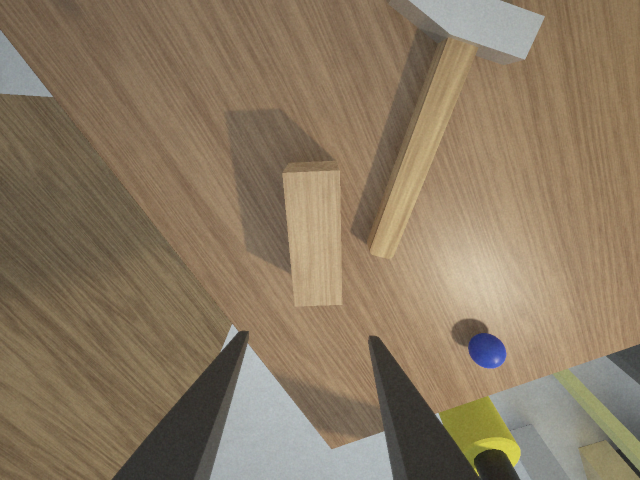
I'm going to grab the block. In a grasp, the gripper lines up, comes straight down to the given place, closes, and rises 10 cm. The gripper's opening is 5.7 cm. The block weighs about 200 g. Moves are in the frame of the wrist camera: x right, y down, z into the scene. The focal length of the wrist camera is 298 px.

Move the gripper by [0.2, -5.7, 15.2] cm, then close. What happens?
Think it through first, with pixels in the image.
Open fingertips: [287, 227] and [345, 230]
Their height above the table: 2.0 cm
Way in: clear.
The fingers overlap it by 3.4 cm from their tips.
Width at the pads: 4.6 cm
Once gripped, the pads press on it about 5° from head-on.
Weight: about 200 g
Center of mass: [315, 233], 0.2 cm horizontally from the middle of where it's gripped
The pads can hold that.
Answer: It's held firmly, and lifts cleanly.

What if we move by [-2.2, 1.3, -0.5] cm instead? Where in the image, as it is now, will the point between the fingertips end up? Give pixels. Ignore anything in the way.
[260, 367]

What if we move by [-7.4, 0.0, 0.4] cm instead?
[158, 333]

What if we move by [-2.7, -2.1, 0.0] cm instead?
[253, 292]

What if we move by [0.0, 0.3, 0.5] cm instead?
[309, 338]
